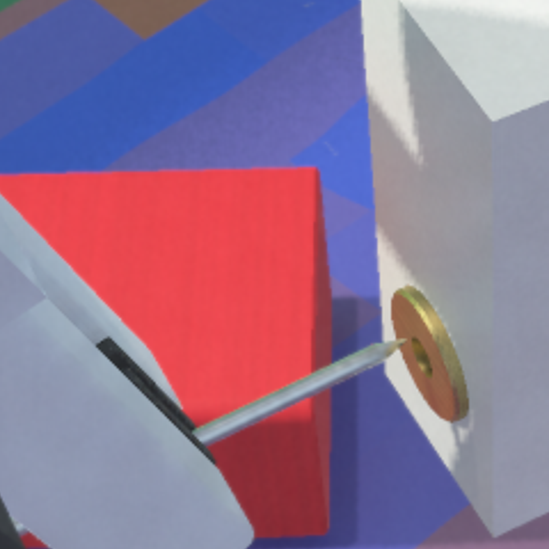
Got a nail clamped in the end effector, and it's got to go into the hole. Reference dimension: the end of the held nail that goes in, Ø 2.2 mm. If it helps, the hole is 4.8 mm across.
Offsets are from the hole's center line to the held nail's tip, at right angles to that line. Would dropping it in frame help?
Yes
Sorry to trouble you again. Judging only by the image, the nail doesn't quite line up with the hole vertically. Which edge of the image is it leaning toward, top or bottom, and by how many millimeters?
Top, 2 mm
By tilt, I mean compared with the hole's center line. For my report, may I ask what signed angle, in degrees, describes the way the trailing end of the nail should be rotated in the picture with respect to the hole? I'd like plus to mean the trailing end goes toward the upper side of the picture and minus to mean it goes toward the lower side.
+3°
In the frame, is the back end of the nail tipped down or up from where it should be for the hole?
down
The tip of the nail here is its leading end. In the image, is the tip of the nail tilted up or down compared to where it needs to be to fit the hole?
up
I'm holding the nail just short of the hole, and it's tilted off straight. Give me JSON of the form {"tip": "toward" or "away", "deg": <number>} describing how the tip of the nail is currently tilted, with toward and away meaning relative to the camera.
{"tip": "toward", "deg": 4}
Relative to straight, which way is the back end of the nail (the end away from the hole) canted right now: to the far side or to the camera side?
Far side
